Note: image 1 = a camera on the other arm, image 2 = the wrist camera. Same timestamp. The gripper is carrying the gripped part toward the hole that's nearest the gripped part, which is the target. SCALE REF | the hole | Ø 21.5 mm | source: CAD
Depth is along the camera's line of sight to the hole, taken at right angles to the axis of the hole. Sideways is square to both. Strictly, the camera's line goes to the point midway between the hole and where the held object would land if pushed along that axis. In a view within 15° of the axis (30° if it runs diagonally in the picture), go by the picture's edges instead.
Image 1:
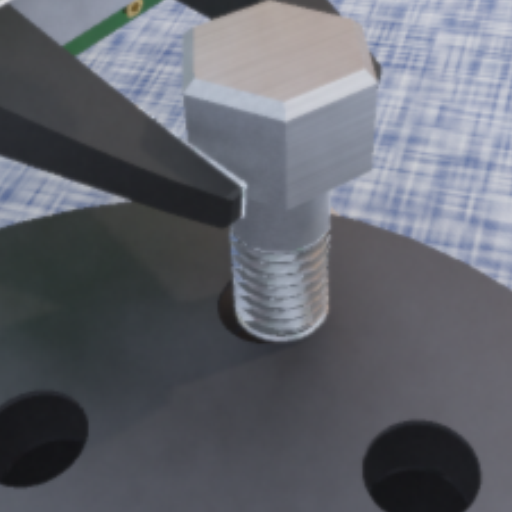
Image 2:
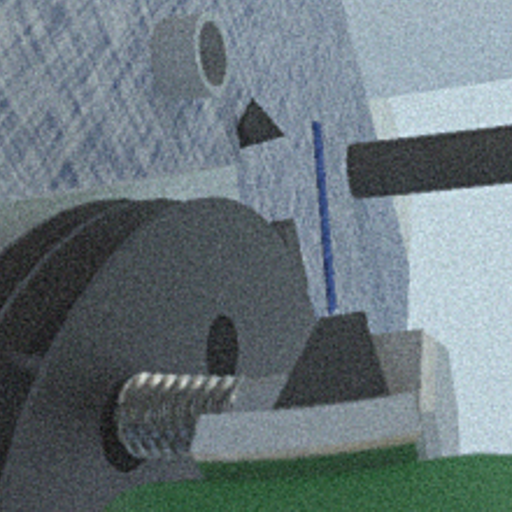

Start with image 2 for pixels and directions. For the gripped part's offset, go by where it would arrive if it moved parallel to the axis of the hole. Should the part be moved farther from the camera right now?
No

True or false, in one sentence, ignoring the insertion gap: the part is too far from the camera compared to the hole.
True, it is too far from the camera.

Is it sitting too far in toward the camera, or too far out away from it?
Too far out away from it

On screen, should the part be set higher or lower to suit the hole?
lower

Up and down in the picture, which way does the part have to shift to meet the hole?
Down

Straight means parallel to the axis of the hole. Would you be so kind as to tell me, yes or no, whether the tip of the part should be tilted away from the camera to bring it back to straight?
No

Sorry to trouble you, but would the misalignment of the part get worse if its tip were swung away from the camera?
Yes

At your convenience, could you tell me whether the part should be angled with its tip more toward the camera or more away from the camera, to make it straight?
Toward

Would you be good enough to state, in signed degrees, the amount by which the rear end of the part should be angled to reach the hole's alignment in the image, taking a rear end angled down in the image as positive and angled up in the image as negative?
+3°
